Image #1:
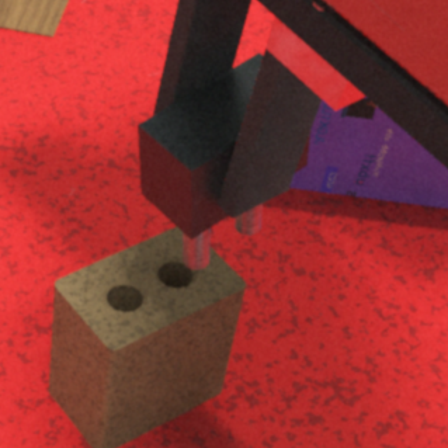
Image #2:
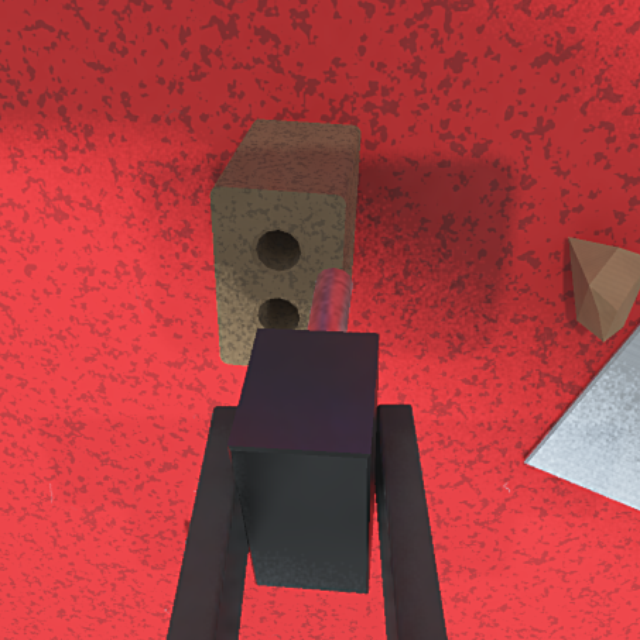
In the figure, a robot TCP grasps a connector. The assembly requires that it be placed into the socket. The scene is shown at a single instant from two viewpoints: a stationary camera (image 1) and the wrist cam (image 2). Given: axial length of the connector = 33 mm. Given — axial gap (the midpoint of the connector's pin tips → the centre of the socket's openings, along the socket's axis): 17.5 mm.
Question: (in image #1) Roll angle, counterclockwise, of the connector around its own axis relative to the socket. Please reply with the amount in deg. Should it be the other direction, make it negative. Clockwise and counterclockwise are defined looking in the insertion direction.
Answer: 3

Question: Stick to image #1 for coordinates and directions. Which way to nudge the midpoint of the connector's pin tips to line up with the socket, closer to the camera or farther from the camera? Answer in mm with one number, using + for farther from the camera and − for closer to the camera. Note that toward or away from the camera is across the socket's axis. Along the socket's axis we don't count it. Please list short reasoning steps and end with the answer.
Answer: Image #1: tip at (222, 242), socket at (150, 283)
Image #2: tip at (335, 318), socket at (277, 286)
Let g be the gap along the axis, d the offset away from image #1's camera, and s the offset to the right in image #1
s ≈ 11.6 mm
In image #1 it looks 9.1 mm out along the axis: 0.69 g + 0.73 d - 0.03 s = 9.1
In image #2 it looks 1.6 mm out along the axis: 0.51 g - 0.4 d - 0.76 s = 1.6
Solving: g = 17.6 mm, d = -3.7 mm
So: 3.7

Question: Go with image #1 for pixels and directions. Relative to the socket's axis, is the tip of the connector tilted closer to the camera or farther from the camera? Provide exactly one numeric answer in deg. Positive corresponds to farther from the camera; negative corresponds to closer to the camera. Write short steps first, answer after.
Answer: If it were straight, the connector would be seen about 46° from end-on
It's seen about 39° from end-on
Its tail end leans 46 - 39 = 7° closer to the camera, so its tip points farther from the camera
So: 7

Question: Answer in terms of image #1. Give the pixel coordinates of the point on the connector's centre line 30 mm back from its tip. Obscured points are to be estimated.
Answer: (226, 121)

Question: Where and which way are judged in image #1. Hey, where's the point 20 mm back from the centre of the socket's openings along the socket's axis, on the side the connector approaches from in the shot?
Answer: (161, 208)

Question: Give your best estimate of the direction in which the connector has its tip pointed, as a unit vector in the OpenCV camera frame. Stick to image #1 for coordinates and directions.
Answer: [0.08, 0.59, 0.80]

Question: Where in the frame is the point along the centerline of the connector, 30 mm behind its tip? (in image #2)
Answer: (308, 505)

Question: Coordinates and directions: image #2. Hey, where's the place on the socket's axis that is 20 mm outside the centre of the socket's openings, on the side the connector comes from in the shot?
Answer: (254, 358)

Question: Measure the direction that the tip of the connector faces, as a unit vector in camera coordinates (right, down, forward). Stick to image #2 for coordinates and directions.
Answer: [0.11, -0.69, 0.71]

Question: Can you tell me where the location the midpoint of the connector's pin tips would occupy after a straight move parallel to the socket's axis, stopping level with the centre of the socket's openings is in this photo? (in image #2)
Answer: (346, 258)

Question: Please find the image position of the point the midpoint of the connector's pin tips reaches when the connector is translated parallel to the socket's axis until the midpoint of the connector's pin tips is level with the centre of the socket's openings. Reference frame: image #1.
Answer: (209, 307)

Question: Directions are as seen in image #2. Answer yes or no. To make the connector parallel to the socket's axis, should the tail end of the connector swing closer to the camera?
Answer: Yes

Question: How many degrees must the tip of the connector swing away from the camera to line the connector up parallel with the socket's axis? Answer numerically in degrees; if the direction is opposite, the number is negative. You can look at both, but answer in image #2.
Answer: 9
